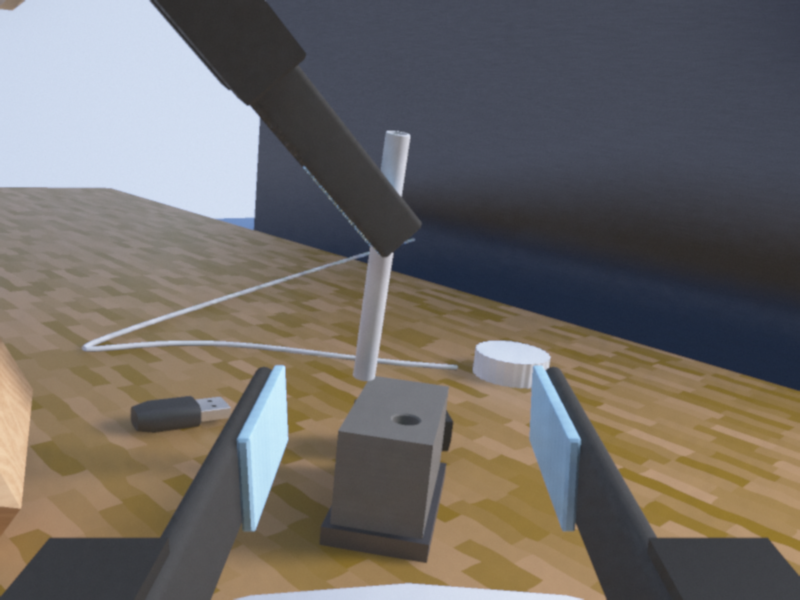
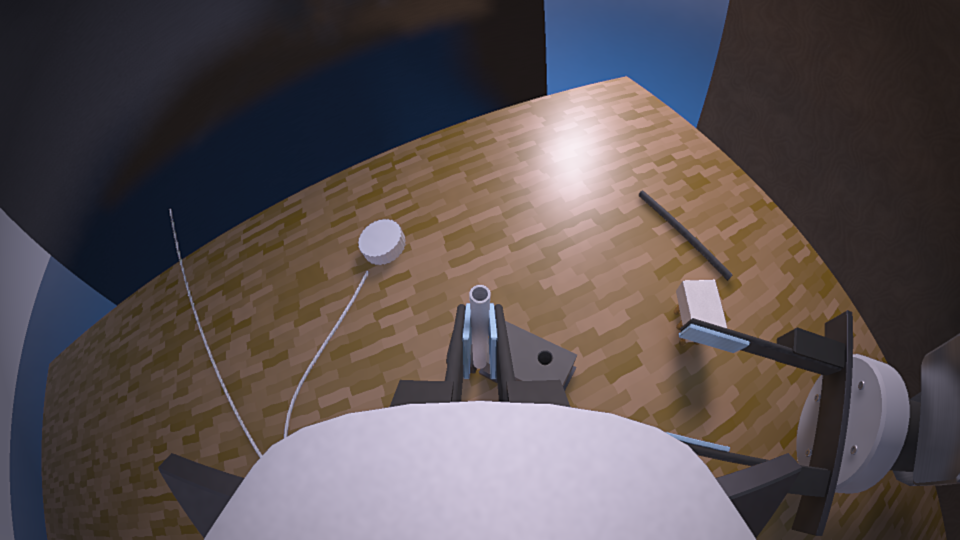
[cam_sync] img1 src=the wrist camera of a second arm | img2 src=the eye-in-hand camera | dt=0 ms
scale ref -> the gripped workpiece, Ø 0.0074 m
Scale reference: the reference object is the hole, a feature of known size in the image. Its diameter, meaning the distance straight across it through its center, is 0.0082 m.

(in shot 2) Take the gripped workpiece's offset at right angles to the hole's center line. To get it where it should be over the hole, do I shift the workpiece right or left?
right
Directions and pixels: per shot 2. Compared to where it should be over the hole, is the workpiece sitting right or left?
left
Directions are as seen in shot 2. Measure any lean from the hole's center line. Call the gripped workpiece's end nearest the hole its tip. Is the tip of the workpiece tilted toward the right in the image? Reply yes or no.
no
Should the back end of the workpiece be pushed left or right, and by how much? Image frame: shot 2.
Left, 7°
